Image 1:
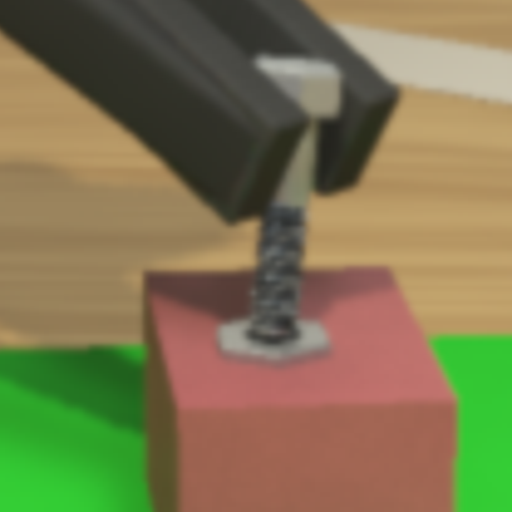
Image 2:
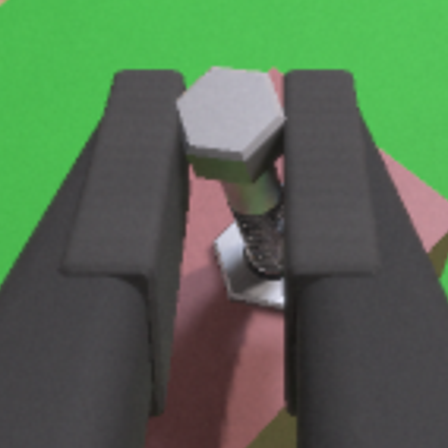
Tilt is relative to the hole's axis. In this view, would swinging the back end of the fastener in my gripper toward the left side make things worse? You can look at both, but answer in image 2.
Yes
